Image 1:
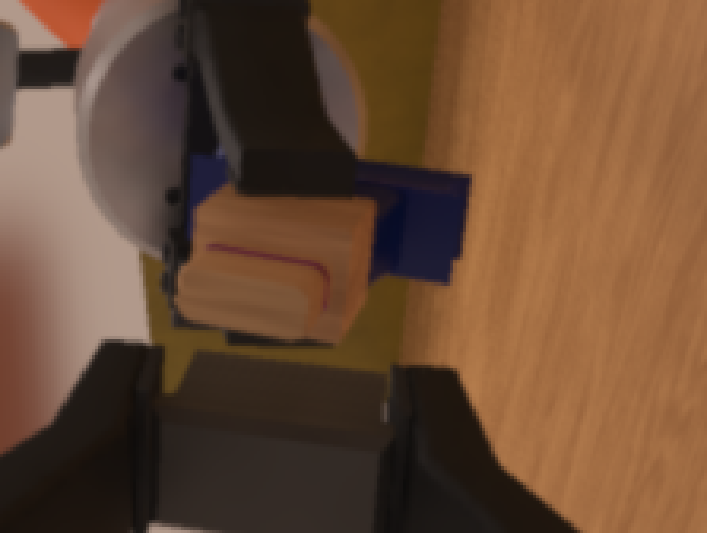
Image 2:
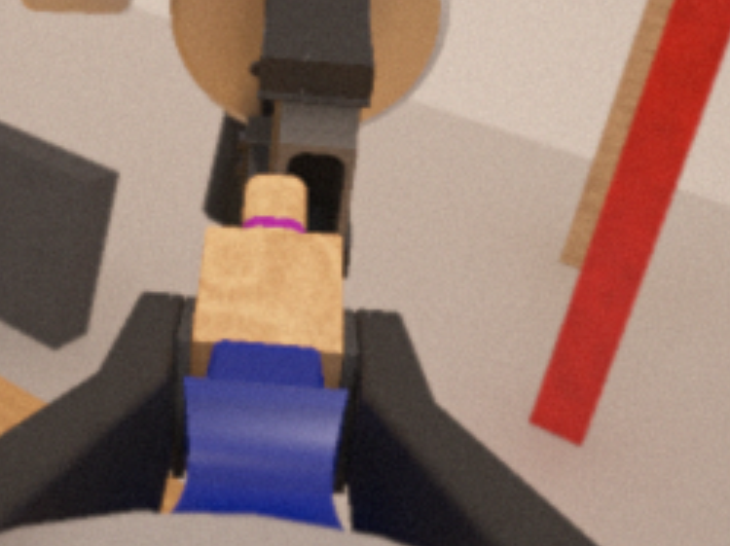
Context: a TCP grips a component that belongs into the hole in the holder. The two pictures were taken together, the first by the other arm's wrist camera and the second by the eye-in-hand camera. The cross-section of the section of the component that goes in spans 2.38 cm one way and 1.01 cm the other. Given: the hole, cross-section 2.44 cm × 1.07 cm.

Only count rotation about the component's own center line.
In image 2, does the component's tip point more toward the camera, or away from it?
Away
